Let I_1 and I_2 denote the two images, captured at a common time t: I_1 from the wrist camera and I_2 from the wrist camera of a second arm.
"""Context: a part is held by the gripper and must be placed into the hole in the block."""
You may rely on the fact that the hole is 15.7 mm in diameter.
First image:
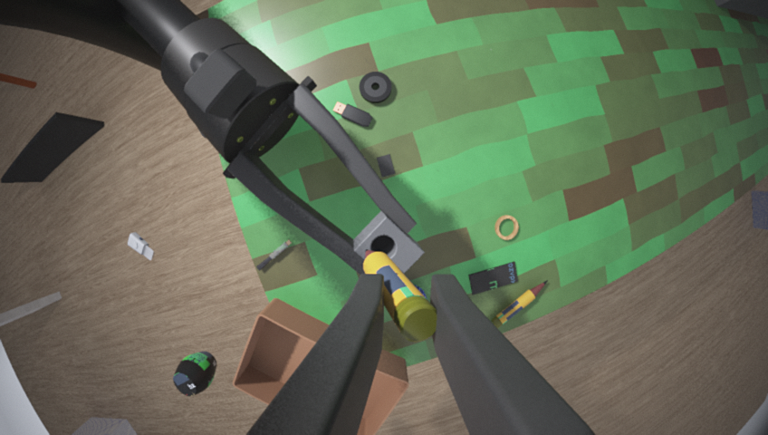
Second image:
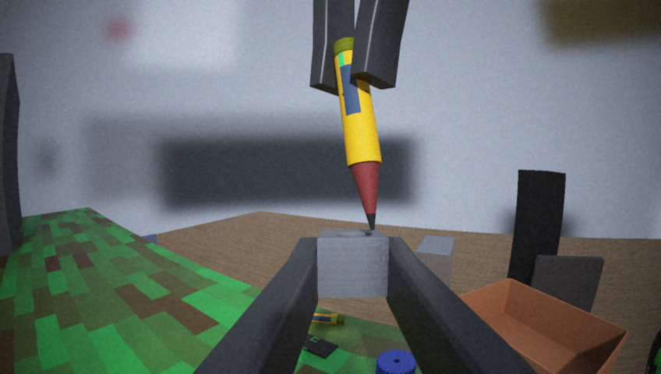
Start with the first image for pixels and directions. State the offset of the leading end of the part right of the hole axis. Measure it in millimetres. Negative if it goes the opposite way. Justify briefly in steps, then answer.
Leading end at (366, 250), hole at (383, 247)
Gap along the axis ≈ 2.6 mm
Pushed straight in, it lands at (366, 249)
Its miss has a component of 16.9 px left
Scale that way ≈ 1.62 px/mm
Offset = 16.9 / 1.62 = 10.4 mm
Answer: -10.4
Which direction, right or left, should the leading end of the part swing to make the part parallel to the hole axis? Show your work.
Leading end at (366, 250)
50 mm back along its center line: (388, 280)
If it were straight, that would be at (372, 282)
The difference has a component of 15.9 px right
At about 2.17 px/mm, that's 15.9 / 2.17 = 7.3 mm
Its back end leans asin(7.3 / 50) = 8° that way, so its leading end points left
Answer: right
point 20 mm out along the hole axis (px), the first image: (387, 258)
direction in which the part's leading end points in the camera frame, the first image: [-0.28, -0.19, 0.94]
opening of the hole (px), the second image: (353, 234)
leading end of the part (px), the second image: (372, 230)
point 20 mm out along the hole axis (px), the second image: (353, 189)
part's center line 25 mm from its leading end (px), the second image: (365, 172)
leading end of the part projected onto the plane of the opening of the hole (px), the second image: (372, 236)
